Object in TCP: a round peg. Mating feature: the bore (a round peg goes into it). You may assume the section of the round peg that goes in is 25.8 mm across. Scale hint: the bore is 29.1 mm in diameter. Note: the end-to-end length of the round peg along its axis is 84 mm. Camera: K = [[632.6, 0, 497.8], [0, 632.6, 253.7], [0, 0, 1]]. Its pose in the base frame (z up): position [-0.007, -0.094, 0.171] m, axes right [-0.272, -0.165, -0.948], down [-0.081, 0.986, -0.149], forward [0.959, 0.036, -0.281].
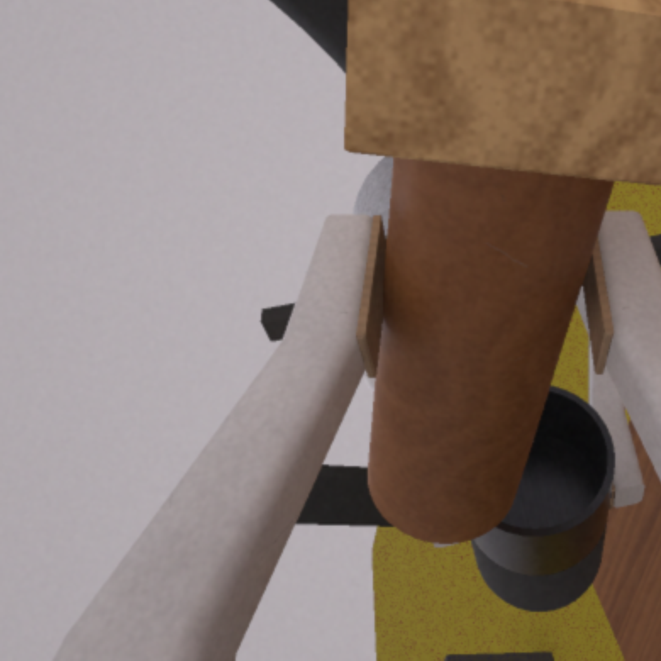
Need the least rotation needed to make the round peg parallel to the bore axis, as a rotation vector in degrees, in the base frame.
[-13, 7, -8]
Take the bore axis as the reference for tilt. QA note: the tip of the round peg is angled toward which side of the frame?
Left
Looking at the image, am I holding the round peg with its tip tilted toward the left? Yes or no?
Yes
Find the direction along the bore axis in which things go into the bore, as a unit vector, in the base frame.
[0.61, 0.70, -0.37]
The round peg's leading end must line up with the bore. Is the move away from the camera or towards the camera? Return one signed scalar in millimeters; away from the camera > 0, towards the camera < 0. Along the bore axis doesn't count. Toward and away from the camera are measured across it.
7.0
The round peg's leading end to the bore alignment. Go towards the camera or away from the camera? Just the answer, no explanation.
Away
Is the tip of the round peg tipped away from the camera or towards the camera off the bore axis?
Towards
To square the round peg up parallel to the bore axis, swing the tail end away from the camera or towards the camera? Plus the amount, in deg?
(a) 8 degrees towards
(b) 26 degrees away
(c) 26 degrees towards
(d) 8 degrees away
a
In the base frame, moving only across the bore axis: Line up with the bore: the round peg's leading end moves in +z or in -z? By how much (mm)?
-z, 15.1 mm
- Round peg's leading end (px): (443, 472)
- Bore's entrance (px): (532, 453)
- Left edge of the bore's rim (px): (459, 466)
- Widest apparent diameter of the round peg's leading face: 150 px
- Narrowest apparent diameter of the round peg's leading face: 130 px
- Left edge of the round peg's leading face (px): (367, 474)
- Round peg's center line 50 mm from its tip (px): (490, 234)
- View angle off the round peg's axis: 35 degrees
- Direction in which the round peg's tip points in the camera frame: [-0.17, 0.80, 0.57]
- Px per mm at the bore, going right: 5.1
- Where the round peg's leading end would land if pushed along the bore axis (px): (452, 503)
